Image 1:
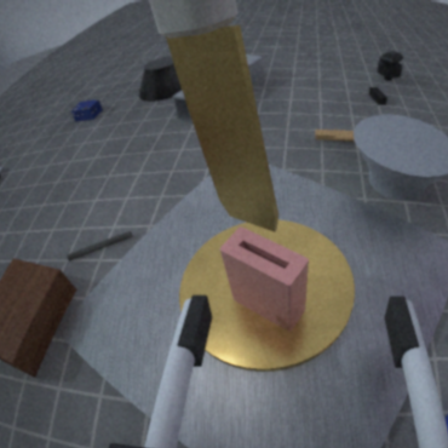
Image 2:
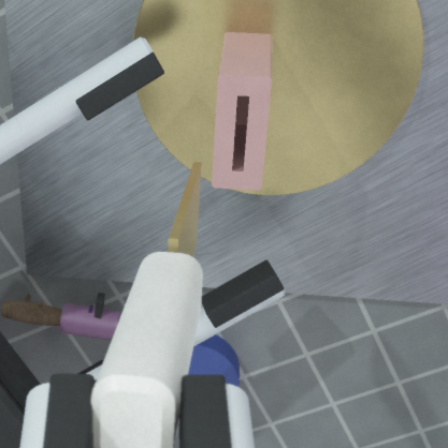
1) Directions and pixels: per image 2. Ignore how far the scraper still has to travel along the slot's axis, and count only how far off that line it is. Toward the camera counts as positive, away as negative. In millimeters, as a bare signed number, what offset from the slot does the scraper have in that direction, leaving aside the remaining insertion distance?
-6.5
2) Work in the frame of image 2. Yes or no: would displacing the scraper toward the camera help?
Yes
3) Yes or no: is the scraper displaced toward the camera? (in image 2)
No
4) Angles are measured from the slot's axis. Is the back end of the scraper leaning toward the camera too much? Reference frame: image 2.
Yes
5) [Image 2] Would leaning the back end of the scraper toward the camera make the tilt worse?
Yes
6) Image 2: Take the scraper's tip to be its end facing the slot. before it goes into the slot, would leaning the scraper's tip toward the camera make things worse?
no
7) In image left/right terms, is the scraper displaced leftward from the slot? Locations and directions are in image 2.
Yes
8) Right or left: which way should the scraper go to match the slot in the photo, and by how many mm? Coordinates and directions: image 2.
Right, 11.1 mm
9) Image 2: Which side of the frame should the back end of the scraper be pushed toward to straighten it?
Right
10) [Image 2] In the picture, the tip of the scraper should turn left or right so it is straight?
left
